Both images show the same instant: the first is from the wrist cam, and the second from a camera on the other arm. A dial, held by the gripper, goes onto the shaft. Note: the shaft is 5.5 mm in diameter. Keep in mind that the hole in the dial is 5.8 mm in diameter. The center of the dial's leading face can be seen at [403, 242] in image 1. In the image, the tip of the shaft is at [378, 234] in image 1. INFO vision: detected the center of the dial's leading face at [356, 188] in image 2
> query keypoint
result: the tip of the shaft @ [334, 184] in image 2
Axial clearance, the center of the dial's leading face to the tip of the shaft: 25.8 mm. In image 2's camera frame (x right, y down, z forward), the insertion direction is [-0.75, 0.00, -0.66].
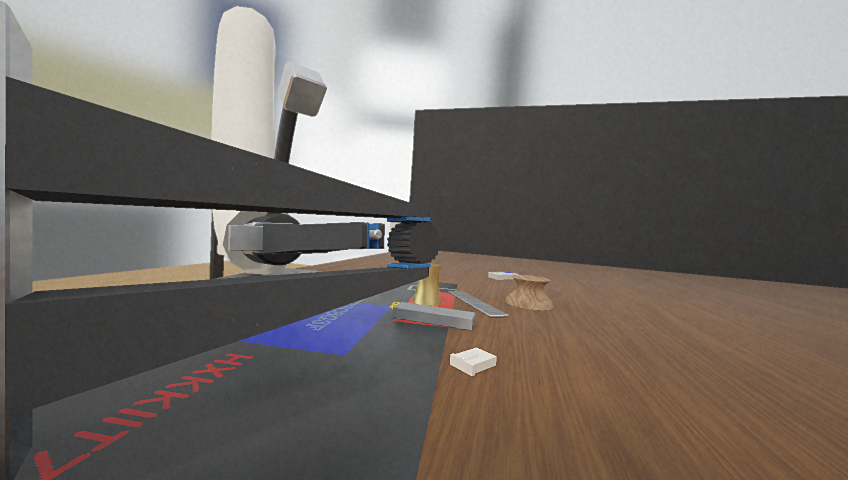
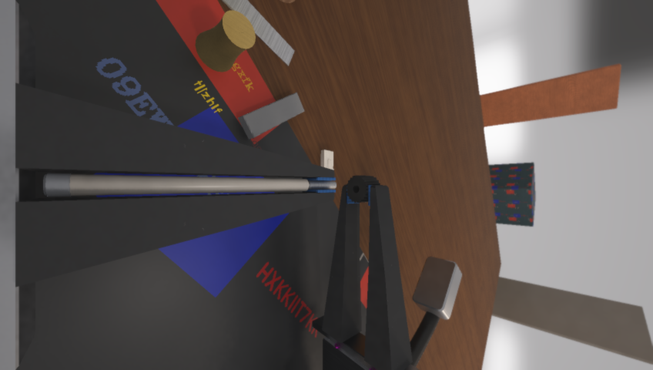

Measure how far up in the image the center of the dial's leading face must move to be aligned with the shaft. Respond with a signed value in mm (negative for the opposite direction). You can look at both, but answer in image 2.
2.8
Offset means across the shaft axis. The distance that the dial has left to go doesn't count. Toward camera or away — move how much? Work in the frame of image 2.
4.8 mm toward the camera.
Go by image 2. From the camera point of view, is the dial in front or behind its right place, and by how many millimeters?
Behind, 4.8 mm
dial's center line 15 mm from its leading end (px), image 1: [423, 242]
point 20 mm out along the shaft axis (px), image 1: [400, 233]
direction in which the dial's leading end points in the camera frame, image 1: [-0.67, 0.01, 0.74]
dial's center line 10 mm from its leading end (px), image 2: [364, 188]
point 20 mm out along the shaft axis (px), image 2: [355, 184]
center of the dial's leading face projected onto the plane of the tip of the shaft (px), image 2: [329, 189]
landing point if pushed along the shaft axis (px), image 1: [374, 242]
